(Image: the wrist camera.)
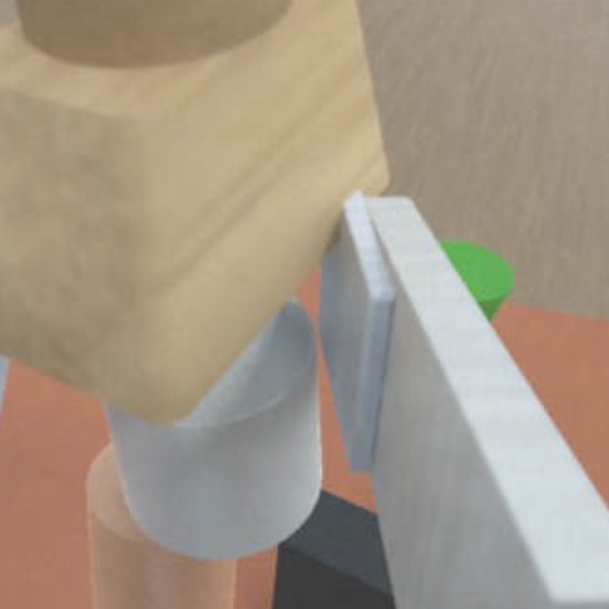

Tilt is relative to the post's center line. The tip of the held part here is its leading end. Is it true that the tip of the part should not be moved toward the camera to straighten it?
No
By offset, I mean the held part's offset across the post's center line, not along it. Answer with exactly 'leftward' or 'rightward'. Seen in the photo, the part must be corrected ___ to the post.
leftward
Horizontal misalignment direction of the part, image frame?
right
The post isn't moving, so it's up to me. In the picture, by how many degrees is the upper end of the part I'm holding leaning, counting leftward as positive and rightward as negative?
7°
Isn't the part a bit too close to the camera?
Yes
